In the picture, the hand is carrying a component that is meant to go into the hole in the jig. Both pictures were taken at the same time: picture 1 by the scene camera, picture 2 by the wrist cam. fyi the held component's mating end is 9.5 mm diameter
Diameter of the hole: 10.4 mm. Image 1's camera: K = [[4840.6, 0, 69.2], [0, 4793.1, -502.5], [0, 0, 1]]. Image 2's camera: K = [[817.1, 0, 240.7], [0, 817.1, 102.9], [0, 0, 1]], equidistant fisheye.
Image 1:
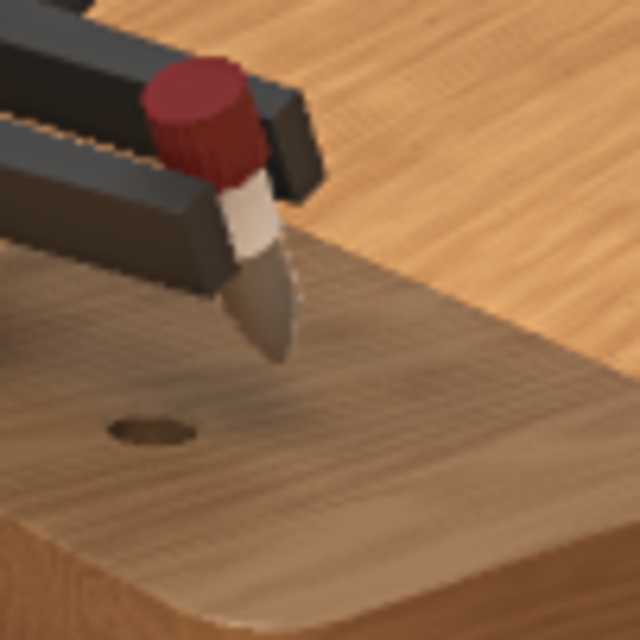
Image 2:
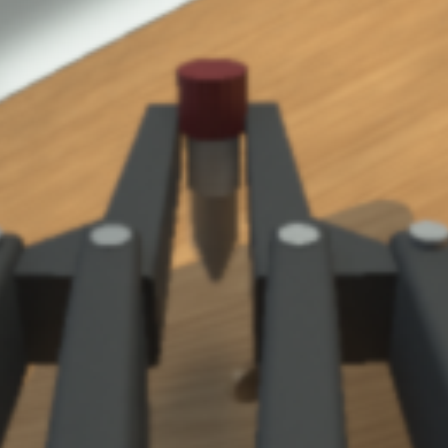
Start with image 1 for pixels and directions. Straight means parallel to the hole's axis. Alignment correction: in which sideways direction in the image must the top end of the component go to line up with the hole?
Right

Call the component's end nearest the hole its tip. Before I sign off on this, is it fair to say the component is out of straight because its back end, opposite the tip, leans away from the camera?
No

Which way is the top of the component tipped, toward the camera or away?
toward

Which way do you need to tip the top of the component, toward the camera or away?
away

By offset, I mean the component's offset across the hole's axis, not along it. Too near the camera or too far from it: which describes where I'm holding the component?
Too near the camera.

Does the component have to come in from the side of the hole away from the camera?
No

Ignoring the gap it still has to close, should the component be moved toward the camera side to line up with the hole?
No

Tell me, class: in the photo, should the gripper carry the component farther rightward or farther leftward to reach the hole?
It should carry it farther leftward.

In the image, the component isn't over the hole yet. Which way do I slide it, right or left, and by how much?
Left, 14 mm

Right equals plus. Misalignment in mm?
14 mm
